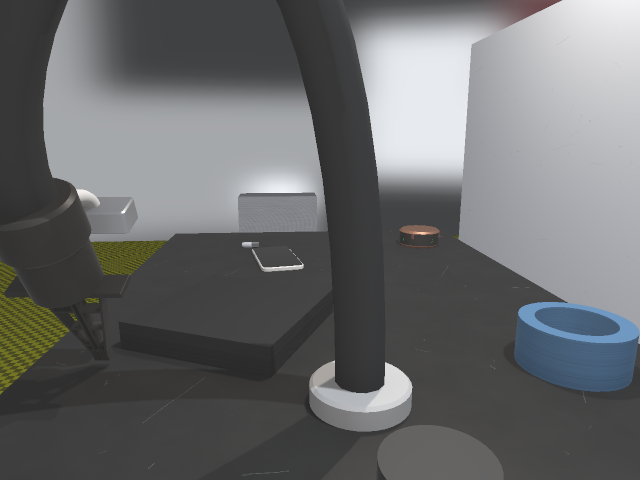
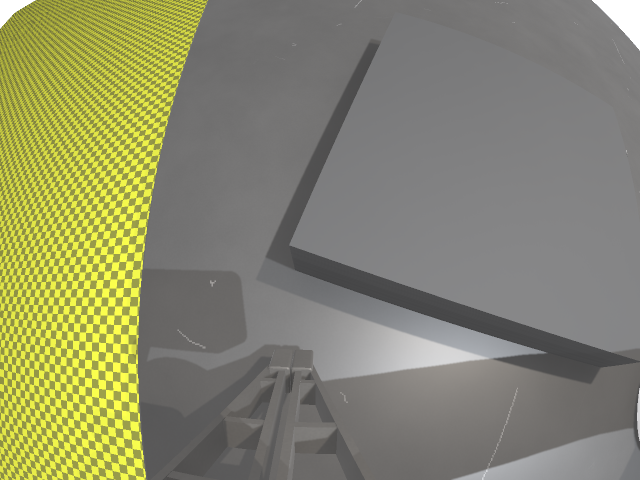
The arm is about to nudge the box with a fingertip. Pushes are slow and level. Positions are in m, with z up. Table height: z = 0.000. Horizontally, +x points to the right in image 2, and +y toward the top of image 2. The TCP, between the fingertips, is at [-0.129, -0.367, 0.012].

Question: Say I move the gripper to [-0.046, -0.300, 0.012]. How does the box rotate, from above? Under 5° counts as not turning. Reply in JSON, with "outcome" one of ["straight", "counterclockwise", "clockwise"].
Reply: {"outcome": "straight"}

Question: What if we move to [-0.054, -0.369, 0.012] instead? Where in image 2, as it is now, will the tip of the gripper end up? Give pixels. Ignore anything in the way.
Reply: [469, 357]

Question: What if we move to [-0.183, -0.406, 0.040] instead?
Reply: [133, 456]

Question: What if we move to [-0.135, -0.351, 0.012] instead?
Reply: [278, 323]

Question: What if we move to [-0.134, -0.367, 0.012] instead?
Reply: [280, 361]

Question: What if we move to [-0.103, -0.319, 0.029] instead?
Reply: [359, 235]
